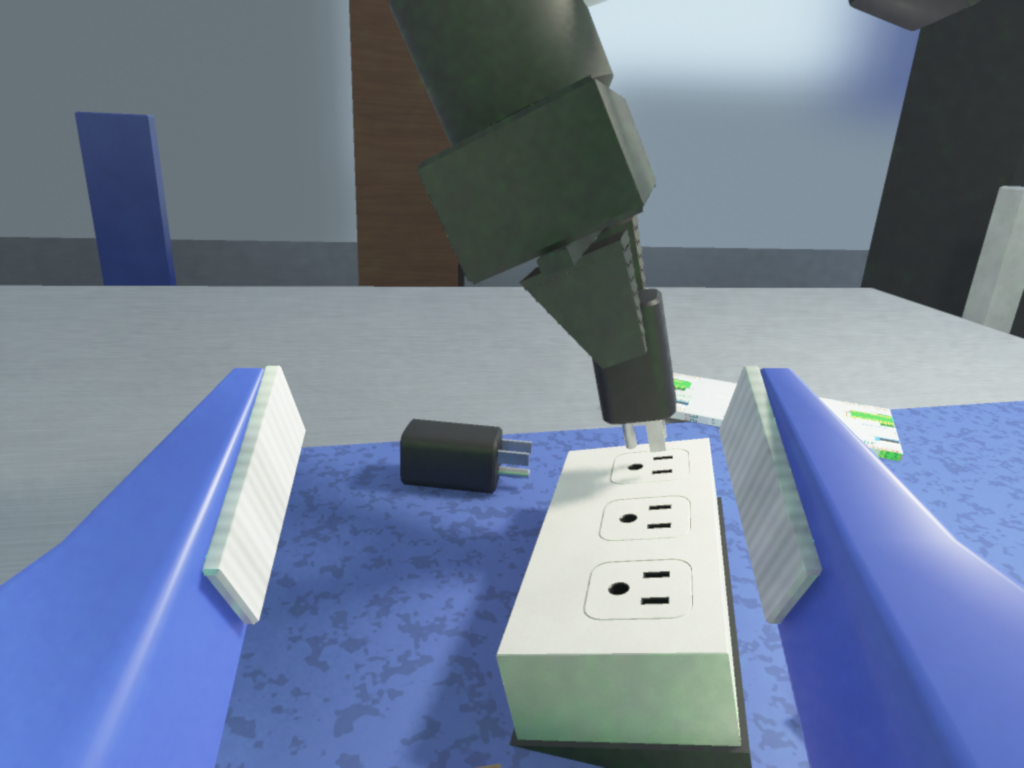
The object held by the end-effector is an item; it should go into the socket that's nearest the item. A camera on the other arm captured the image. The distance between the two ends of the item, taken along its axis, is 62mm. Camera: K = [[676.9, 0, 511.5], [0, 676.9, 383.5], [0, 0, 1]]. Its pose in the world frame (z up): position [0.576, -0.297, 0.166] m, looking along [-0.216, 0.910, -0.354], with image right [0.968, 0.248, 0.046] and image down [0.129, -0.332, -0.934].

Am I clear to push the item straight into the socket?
Yes. It's lined up and straight, so push it straight in.
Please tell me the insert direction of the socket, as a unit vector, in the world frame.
[0.25, 0.01, -0.97]
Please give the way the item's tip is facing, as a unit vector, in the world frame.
[0.25, 0.02, -0.97]
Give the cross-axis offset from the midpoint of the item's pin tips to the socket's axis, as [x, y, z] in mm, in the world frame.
[0.2, 0.2, 0.1]
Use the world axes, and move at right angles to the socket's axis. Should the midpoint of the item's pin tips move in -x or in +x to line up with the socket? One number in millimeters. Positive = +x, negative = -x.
0.2
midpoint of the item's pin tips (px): (645, 445)
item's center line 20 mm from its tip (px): (638, 400)
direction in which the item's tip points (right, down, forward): [0.21, 0.93, 0.31]
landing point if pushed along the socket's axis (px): (649, 466)
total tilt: 1°
